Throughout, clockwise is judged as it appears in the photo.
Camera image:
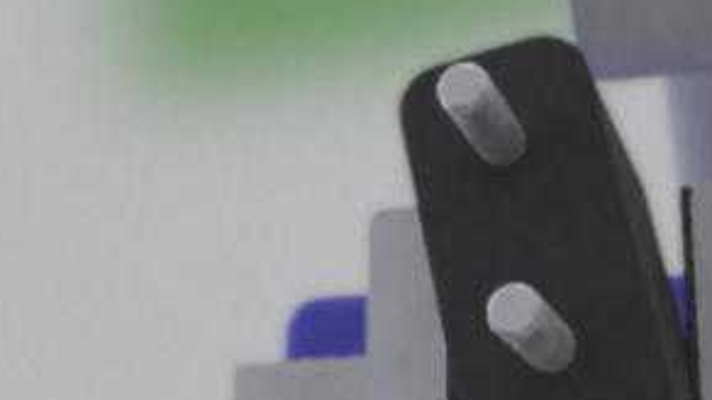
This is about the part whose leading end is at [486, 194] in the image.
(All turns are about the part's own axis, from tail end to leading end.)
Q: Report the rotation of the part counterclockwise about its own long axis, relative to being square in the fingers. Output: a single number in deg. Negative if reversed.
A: +12
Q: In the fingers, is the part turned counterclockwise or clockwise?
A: Counterclockwise
